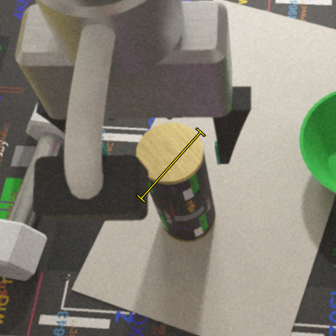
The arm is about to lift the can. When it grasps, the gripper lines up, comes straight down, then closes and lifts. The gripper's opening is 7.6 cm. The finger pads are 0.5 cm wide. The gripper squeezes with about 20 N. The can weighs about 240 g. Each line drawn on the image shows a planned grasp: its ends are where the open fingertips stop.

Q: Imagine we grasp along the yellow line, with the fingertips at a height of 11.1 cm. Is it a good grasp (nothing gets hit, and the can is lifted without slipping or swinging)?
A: Yes
